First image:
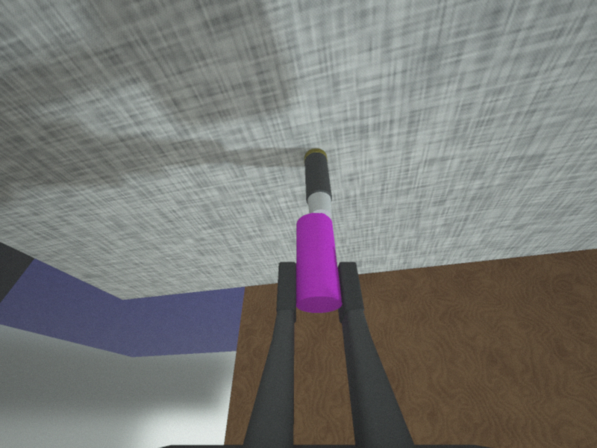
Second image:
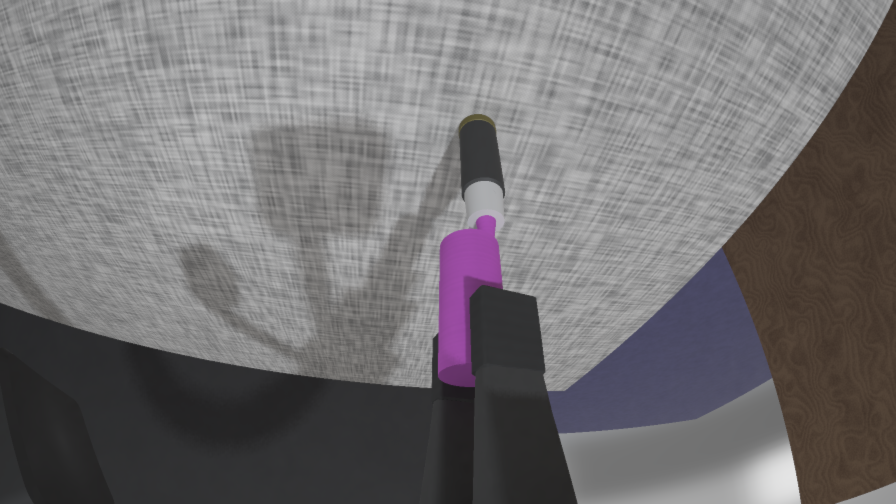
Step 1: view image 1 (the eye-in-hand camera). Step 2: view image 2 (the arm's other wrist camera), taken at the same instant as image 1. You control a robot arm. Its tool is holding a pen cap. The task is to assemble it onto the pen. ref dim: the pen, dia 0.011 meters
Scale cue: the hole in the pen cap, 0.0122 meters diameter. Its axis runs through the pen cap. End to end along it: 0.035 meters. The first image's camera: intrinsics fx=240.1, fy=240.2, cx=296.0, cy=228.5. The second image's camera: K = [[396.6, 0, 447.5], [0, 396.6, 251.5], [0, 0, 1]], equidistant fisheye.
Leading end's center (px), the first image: [314, 224]
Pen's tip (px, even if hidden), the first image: [321, 229]
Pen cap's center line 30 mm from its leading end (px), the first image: [318, 291]
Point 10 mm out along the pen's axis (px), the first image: [323, 248]
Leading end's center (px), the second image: [469, 247]
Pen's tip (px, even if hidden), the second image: [487, 242]
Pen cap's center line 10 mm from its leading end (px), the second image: [470, 279]
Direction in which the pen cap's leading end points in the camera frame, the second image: [0.00, -0.79, 0.61]
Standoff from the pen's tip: 0 mm
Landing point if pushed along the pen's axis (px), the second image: [469, 246]
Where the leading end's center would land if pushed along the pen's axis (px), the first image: [314, 223]
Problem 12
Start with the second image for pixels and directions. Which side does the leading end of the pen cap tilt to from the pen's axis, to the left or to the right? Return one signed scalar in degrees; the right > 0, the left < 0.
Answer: 0
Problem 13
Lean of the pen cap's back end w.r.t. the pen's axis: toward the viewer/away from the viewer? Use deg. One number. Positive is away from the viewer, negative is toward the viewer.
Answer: 0
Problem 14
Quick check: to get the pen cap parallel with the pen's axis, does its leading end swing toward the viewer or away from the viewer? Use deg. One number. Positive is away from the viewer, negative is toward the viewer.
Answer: 0
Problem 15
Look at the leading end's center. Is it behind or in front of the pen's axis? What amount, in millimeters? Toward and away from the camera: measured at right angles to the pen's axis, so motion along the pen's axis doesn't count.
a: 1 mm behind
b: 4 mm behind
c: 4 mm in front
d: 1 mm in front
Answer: a
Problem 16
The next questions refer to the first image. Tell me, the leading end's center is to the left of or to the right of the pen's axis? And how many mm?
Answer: Left, 3 mm
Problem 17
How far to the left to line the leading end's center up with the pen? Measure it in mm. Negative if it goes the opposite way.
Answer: -3
